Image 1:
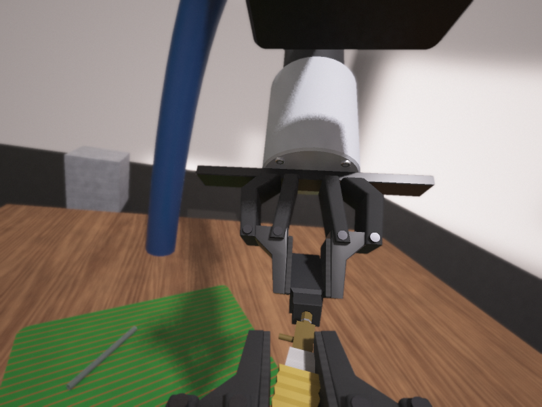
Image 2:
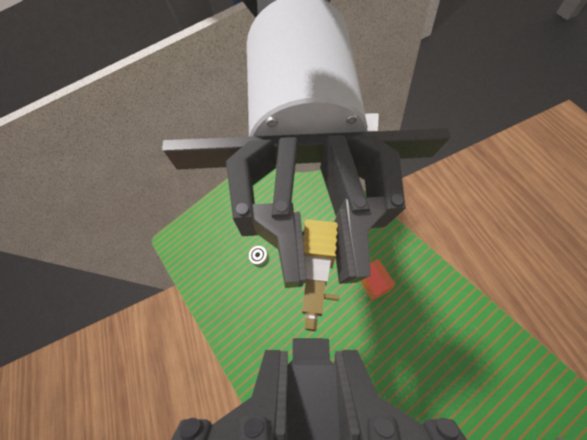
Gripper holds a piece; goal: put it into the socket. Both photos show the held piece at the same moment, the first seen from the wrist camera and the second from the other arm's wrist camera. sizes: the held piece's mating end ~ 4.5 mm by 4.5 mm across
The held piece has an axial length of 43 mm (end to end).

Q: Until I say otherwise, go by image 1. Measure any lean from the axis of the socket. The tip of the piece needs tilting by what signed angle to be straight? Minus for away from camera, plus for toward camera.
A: -4°

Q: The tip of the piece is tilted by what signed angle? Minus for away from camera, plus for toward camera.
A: +4°

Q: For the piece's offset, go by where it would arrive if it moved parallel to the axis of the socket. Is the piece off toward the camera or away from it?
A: toward

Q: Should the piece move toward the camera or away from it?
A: away

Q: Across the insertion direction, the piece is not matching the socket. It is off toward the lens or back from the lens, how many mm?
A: Toward the lens, 3.1 mm.

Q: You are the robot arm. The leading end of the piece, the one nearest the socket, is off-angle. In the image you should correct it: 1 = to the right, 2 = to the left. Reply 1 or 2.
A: 2

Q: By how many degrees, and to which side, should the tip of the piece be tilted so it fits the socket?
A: 8° to the left

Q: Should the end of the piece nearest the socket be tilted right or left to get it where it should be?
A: left
